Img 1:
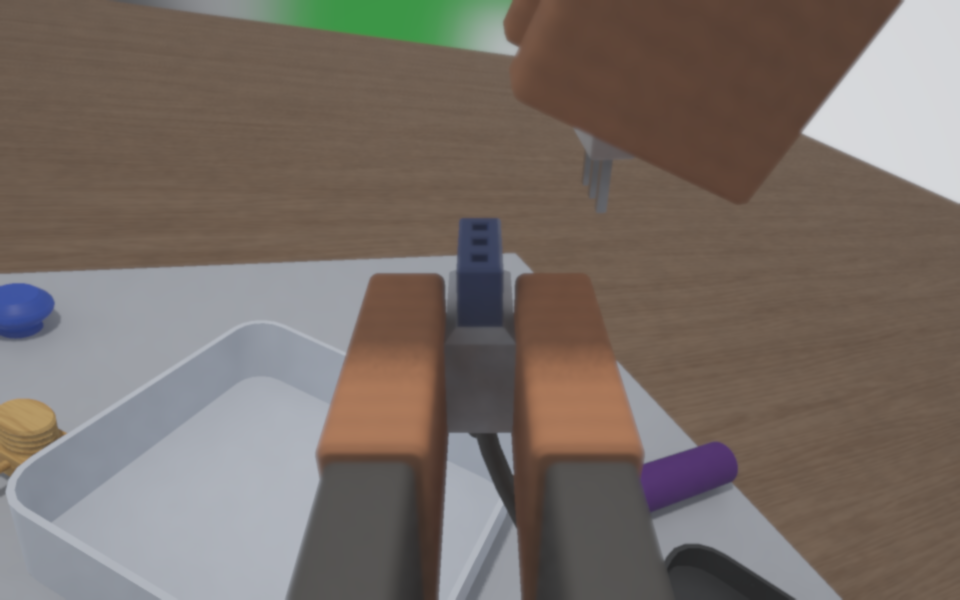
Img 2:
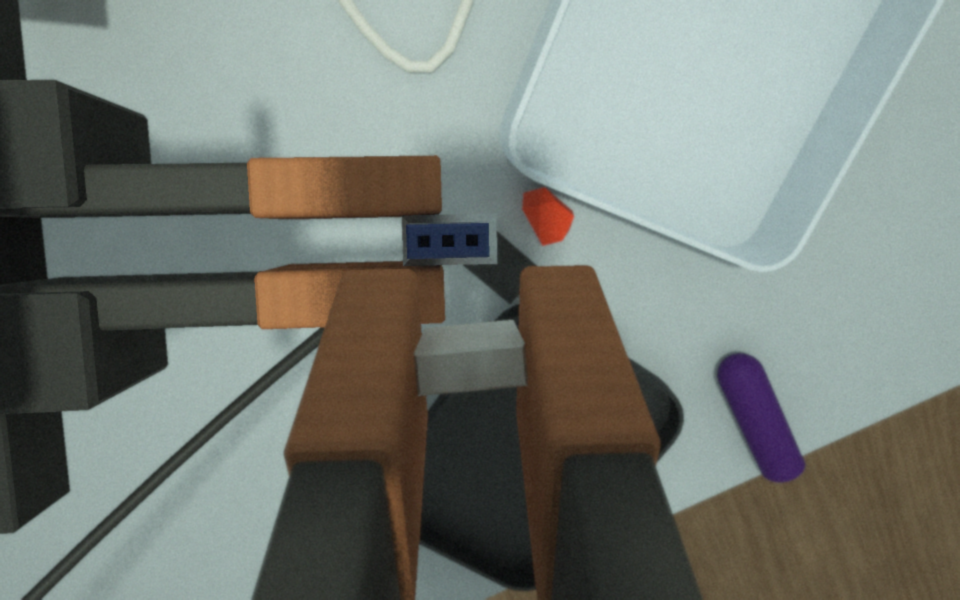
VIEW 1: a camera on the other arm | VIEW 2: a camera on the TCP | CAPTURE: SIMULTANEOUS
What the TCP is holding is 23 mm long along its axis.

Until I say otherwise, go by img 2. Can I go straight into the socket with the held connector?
Not yet. Roll the held connector 3.9 degrees clockwise, as seen from its back end. Move the held connector 3.2 mm left and 12.6 mm up in the image. Then push it straight in.
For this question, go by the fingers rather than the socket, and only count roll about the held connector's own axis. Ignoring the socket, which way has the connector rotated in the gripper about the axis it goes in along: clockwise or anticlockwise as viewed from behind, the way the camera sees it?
anticlockwise
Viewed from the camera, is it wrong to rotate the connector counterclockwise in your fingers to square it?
Yes
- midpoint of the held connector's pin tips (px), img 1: [593, 196]
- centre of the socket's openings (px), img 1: [479, 240]
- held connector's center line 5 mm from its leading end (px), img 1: [597, 153]
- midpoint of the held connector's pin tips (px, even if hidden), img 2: [470, 332]
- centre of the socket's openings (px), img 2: [447, 241]
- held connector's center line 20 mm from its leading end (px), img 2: [470, 363]
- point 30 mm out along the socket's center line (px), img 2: [437, 248]
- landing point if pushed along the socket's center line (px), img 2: [470, 327]
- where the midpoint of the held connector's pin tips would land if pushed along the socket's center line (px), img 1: [589, 228]
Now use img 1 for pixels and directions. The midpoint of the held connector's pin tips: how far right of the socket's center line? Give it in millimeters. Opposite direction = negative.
+12.3
